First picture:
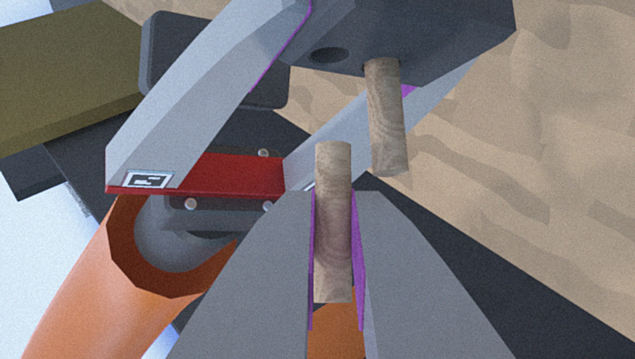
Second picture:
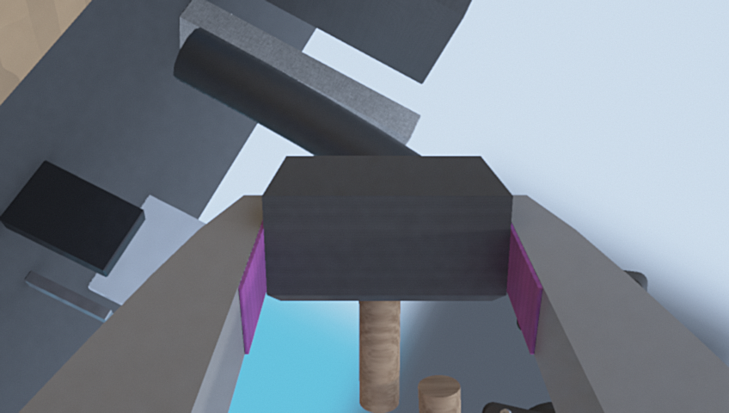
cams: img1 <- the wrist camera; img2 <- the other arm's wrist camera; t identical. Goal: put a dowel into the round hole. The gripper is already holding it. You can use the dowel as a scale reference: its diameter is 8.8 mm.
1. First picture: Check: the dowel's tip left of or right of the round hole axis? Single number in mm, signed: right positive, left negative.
-0.6
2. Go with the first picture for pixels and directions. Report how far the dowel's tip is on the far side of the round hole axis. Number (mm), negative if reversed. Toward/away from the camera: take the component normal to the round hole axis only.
6.3
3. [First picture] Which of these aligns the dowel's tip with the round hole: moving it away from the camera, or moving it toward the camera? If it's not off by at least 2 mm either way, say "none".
toward
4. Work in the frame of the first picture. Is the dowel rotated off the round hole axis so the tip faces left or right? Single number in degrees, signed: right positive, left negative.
4
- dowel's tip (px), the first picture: (333, 145)
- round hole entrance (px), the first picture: (330, 56)
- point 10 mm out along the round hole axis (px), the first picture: (332, 95)
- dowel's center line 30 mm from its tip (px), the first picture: (332, 269)
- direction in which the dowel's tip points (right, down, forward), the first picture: [0.01, -0.98, 0.21]
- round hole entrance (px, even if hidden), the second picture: (452, 284)
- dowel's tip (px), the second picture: (439, 385)
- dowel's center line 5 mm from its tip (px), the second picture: (439, 407)
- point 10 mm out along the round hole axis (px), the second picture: (450, 327)
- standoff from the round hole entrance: 20.5 mm
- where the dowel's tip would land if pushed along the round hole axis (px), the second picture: (442, 295)
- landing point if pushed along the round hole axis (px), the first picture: (328, 67)
